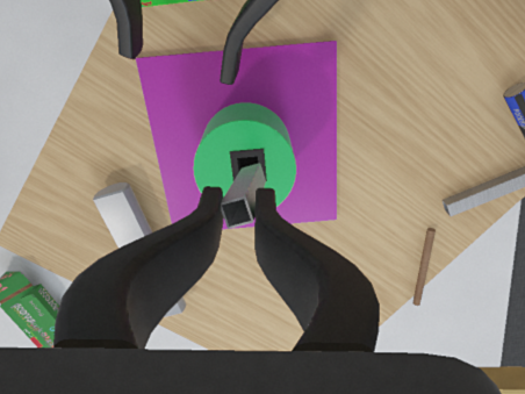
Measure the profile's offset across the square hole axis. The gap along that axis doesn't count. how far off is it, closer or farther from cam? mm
closer, 5 mm

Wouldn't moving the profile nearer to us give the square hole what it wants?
No

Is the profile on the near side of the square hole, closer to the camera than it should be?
Yes

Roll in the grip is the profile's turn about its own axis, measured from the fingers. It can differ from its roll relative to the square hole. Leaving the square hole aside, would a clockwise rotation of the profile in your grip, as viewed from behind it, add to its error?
No

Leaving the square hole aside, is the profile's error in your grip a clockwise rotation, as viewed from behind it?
No

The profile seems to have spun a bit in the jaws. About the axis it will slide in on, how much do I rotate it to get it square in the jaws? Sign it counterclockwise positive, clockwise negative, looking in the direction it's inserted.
-19°

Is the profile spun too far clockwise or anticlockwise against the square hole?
anticlockwise

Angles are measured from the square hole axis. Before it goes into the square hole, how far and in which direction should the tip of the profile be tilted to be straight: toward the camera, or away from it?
8° toward the camera

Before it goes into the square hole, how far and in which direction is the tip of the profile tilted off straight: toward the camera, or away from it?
8° away from the camera

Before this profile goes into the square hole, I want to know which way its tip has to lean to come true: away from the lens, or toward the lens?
Toward the lens

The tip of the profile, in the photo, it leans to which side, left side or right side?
right

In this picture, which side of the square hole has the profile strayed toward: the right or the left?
It has strayed toward the right.

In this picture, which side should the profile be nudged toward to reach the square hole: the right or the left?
It should be nudged toward the left.

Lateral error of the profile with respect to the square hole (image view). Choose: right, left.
Right
